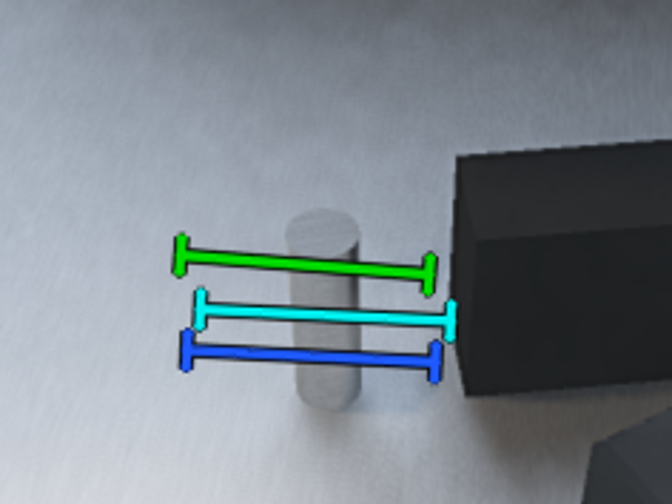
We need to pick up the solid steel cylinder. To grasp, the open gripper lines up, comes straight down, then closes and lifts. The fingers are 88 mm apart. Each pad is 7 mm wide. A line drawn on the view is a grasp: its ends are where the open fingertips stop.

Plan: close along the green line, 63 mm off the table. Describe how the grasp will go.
It's held firmly, and lifts cleanly.
